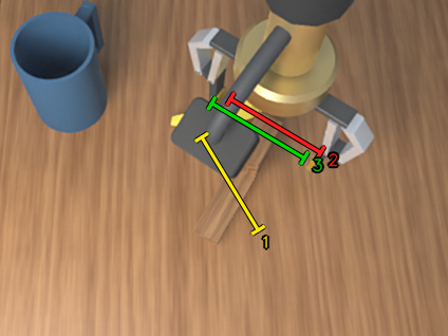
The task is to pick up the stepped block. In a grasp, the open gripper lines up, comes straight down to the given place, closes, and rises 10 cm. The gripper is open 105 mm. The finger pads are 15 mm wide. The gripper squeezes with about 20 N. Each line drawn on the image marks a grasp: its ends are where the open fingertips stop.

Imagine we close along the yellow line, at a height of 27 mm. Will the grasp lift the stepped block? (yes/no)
no
